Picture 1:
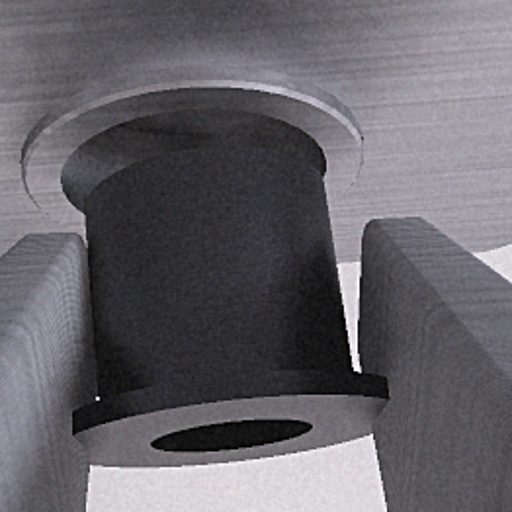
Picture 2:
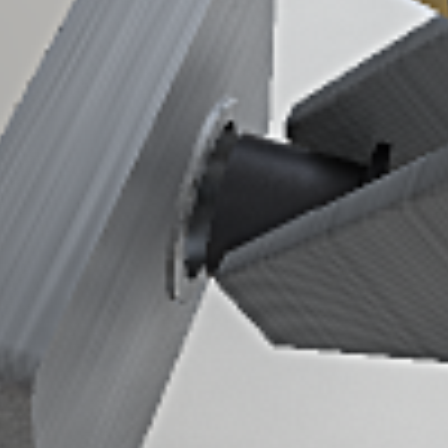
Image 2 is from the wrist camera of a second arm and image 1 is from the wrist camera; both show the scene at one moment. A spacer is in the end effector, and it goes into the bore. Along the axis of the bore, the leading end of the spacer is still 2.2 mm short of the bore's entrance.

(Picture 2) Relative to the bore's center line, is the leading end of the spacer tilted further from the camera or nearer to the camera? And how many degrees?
nearer, 3°
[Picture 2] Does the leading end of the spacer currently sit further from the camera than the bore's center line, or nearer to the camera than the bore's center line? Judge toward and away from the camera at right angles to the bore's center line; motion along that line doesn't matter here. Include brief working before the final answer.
Picture 2: leading end at (225, 203), bore at (211, 200)
Picture 1: leading end at (204, 204), bore at (194, 180)
Let g be the gap along the axis, d the offset away from picture 2's camera, and s the offset downward in picture 2
s ≈ -0.2 mm
In picture 2 it looks 2.4 mm out along the axis: 0.98 g + 0.19 d = 2.4
In picture 1 it looks 0.9 mm across the axis (right is positive): 0.6 d - 0.8 s = 0.9
Solving: g = 2.2 mm, d = 1.2 mm
Final answer: further
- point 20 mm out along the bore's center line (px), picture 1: (207, 374)
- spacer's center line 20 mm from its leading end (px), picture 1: (227, 399)
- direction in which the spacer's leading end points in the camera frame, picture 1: [-0.11, -0.95, 0.28]
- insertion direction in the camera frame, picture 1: [-0.07, -0.95, 0.31]
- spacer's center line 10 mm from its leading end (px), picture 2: (285, 220)
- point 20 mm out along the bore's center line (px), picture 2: (330, 235)
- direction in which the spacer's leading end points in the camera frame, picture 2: [-0.94, -0.21, 0.25]
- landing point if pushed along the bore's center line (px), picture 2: (213, 200)
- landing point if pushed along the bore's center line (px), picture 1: (203, 184)
